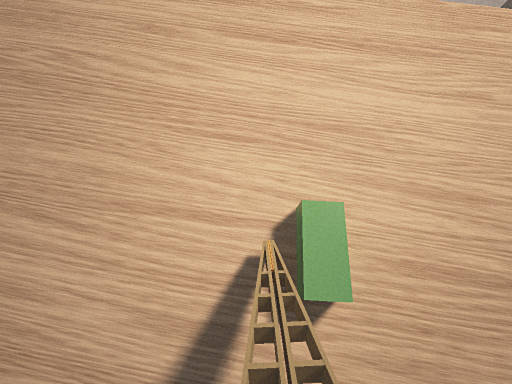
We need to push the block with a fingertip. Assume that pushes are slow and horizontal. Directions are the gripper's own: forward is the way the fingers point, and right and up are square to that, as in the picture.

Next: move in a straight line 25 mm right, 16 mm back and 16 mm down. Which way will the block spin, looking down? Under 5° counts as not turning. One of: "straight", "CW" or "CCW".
CCW

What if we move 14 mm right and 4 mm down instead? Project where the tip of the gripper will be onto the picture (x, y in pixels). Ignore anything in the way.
(289, 250)

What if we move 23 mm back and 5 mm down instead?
(272, 279)

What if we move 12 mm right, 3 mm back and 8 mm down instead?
(286, 258)

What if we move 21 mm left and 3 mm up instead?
(235, 243)

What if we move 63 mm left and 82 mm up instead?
(138, 115)

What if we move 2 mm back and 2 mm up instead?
(268, 244)
